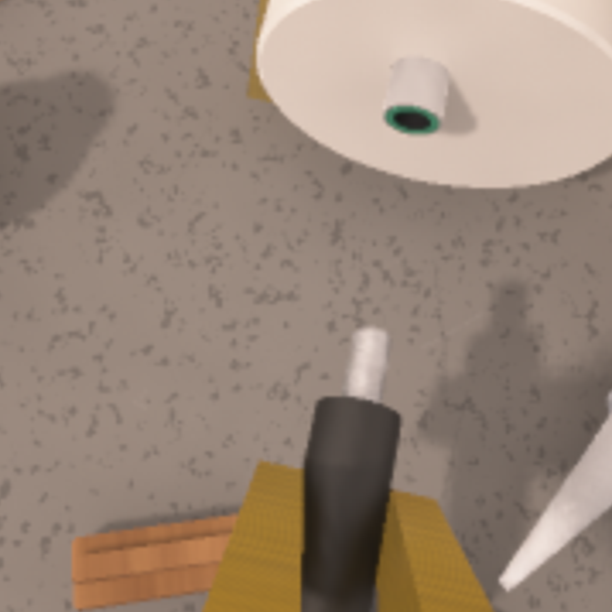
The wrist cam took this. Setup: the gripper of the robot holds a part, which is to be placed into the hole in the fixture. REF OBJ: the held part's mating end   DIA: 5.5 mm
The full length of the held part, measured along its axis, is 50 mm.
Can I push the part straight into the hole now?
Yes. It's lined up and straight, so push it straight in.
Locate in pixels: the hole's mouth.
x=412, y=120
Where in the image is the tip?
x=373, y=331
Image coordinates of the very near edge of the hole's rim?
x=414, y=110
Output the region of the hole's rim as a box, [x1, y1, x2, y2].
[393, 110, 431, 130]
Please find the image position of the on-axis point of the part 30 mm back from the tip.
x=330, y=565
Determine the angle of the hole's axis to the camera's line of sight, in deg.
60.5°
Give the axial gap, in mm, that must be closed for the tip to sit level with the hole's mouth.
34.1 mm
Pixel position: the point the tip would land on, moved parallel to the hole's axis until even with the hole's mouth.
x=412, y=119
